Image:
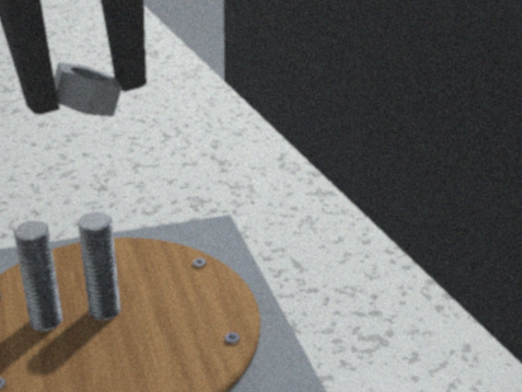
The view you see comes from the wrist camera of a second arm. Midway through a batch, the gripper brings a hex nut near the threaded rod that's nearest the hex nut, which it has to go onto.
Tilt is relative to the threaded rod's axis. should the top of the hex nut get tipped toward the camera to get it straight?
yes

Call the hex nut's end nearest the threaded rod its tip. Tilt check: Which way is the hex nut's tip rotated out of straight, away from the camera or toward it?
The tip is rotated 8° toward the camera.

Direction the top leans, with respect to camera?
Away from the camera.

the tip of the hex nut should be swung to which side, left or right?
right

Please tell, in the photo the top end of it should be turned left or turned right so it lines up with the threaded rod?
left
